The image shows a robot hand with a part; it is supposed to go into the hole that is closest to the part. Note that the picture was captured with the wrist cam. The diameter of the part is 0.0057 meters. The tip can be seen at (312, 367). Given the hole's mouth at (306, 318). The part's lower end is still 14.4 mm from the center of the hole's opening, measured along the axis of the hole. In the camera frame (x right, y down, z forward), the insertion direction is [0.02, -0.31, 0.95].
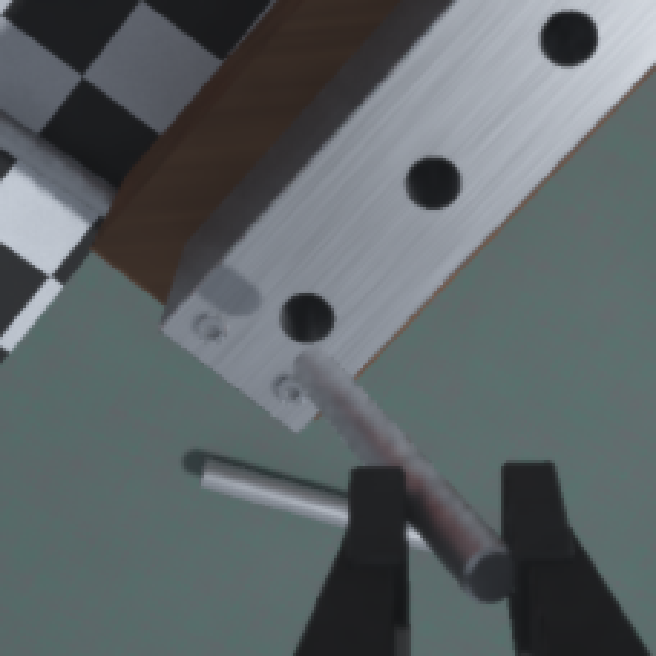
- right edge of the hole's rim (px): (334, 321)
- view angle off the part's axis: 25 degrees
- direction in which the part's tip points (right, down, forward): [-0.31, -0.17, 0.94]
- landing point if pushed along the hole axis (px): (317, 317)
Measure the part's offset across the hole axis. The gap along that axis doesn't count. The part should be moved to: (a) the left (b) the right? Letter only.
a
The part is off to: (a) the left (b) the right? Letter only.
b
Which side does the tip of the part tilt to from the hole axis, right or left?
left
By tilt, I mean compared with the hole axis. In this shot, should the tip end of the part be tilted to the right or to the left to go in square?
It should be tilted to the right.
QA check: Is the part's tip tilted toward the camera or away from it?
The tip is tilted 10° away from the camera.
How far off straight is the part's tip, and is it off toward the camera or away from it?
10°, away from the camera
